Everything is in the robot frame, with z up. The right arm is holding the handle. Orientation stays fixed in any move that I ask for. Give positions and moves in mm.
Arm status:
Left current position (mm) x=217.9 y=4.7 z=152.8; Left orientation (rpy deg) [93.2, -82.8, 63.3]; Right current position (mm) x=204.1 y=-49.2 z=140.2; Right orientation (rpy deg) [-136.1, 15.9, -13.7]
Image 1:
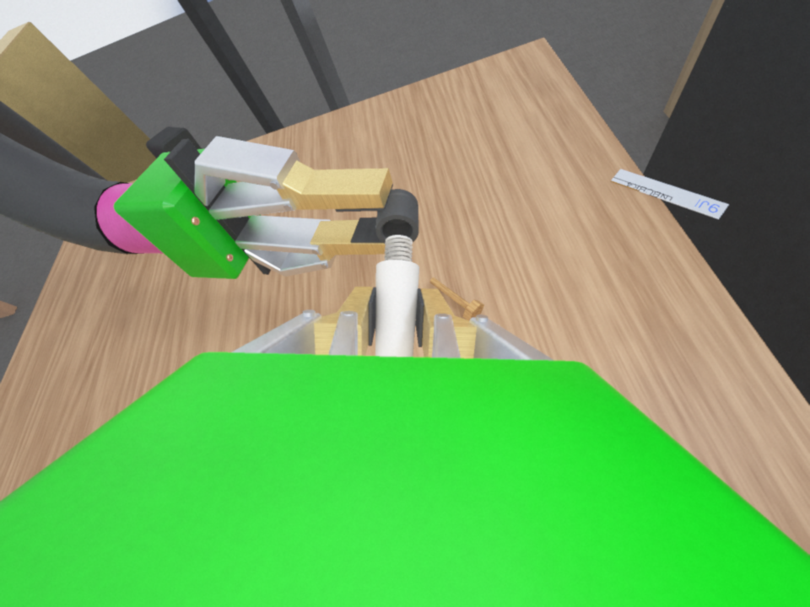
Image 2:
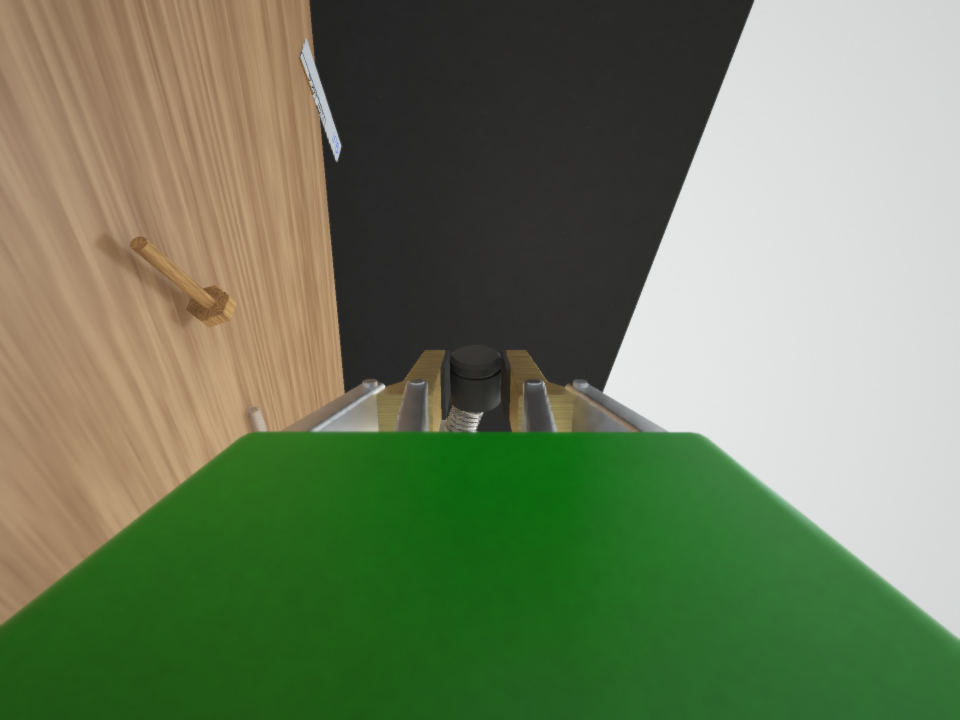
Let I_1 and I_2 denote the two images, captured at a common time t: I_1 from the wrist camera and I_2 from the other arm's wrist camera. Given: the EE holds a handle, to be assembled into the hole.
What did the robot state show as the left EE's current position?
x=217.9 y=4.7 z=152.8
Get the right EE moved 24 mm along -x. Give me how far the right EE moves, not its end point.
x=-24.0 y=0.0 z=0.0
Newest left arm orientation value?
[93.2, -82.8, 63.3]
